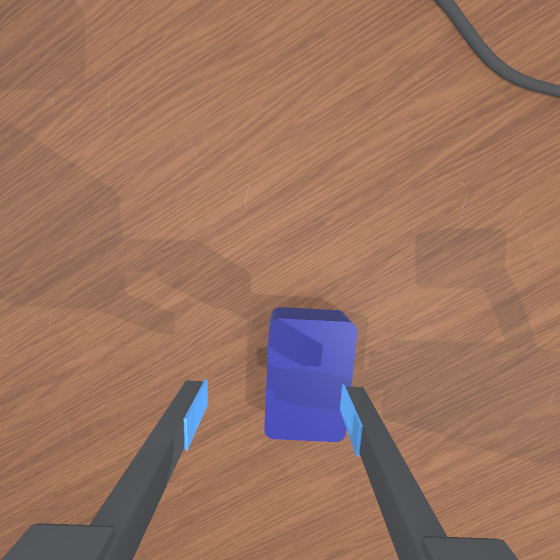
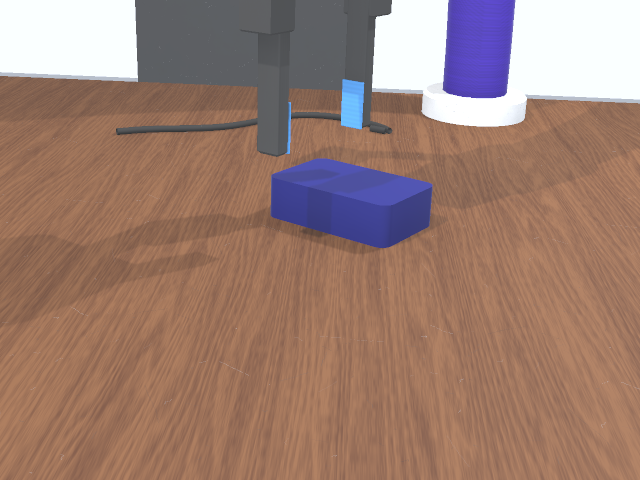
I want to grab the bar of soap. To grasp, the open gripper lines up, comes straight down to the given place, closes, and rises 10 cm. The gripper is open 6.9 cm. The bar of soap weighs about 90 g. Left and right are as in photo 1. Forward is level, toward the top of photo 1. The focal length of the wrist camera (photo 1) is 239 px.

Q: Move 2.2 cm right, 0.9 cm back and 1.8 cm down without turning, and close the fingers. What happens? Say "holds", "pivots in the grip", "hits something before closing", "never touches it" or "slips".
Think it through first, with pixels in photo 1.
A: Open fingertips: [254, 387] and [369, 391]
Their height above the table: 3.4 cm
Way in: clear.
Between the pads: nothing. They close 1.0 cm short of it.
Answer: never touches it
